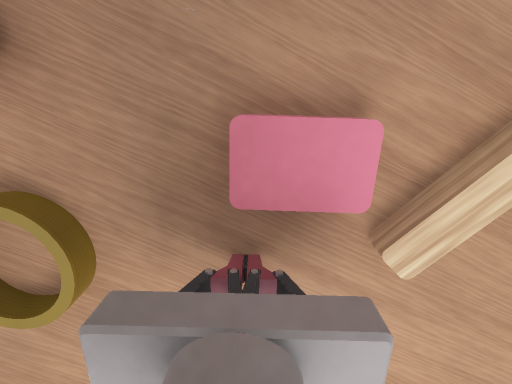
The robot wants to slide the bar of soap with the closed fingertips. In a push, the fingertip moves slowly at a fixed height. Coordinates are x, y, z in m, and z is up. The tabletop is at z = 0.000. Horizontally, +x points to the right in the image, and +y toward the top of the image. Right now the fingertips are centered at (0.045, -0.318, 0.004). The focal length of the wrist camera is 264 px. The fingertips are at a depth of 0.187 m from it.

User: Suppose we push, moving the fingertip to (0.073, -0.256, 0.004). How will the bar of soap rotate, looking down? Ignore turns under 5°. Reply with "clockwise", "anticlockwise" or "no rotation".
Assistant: no rotation

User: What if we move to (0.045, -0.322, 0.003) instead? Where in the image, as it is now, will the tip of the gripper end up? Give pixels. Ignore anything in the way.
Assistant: (246, 265)
